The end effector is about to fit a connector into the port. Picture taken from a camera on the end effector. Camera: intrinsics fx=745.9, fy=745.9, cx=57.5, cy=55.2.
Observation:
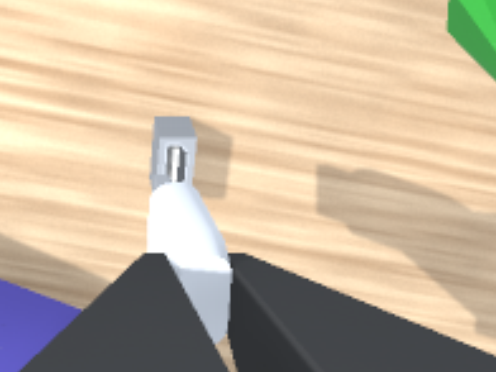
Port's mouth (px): (175, 170)
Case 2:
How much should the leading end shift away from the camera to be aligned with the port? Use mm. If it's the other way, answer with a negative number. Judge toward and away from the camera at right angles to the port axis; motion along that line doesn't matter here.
15.6
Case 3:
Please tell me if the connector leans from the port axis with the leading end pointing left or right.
Left
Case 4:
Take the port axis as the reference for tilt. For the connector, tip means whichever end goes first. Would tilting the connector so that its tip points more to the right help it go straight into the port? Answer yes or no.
yes
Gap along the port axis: 35.5 mm
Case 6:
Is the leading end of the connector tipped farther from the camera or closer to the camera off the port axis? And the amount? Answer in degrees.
Farther, 6 degrees
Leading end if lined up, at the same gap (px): (200, 263)
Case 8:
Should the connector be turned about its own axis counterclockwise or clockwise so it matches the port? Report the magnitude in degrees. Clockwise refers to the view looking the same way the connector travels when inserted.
Clockwise, 1 degree
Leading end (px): (163, 206)
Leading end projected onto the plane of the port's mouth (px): (144, 120)
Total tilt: 8 degrees
